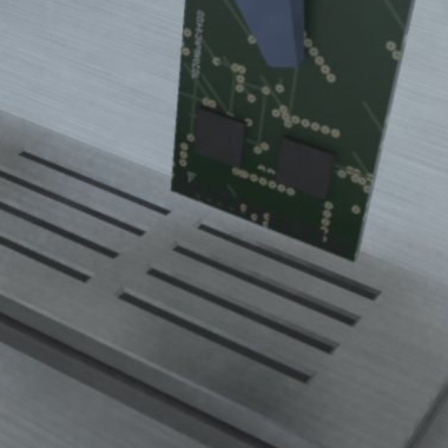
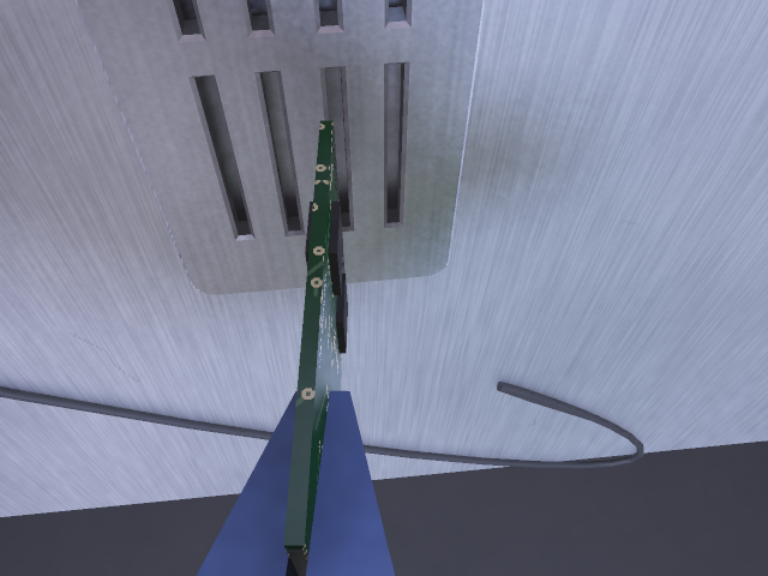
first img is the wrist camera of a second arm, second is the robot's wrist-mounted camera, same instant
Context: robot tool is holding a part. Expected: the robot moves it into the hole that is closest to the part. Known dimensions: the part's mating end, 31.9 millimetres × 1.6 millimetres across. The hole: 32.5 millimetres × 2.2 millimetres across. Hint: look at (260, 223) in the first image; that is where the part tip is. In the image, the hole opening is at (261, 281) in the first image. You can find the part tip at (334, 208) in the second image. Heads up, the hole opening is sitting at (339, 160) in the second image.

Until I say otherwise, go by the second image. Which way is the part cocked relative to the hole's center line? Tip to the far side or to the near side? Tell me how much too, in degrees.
0.6 degrees to the far side
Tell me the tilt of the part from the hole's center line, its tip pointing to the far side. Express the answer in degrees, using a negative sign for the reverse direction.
0.6
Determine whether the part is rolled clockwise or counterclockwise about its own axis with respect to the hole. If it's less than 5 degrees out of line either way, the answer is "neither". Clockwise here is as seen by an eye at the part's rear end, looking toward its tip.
neither
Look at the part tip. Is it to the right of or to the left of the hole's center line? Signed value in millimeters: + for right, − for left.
-1.4
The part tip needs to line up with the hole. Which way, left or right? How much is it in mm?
1.4 mm right
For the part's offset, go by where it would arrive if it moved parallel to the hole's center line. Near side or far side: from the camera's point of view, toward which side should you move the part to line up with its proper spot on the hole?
Far side
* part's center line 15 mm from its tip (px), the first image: (272, 143)
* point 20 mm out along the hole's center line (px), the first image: (283, 175)
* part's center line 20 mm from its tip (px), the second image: (327, 327)
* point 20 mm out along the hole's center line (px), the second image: (350, 262)
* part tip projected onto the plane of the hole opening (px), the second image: (329, 153)
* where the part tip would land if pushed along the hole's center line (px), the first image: (248, 281)
